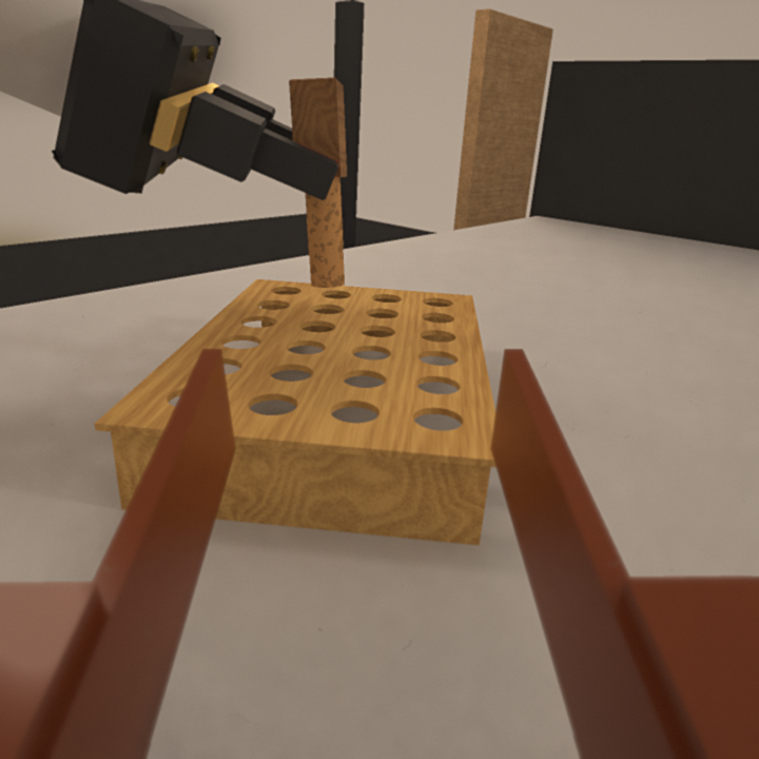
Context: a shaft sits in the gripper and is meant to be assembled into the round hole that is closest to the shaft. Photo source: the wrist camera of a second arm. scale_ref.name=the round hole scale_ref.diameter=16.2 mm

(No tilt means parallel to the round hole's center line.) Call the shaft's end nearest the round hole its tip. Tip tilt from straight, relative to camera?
6° toward the camera.
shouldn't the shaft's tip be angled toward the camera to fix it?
no
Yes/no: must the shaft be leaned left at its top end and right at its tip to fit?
no
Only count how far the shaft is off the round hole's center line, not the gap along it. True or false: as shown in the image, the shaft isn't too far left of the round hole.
True
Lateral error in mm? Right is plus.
4.1 mm
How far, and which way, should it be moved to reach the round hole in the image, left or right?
4.1 mm left
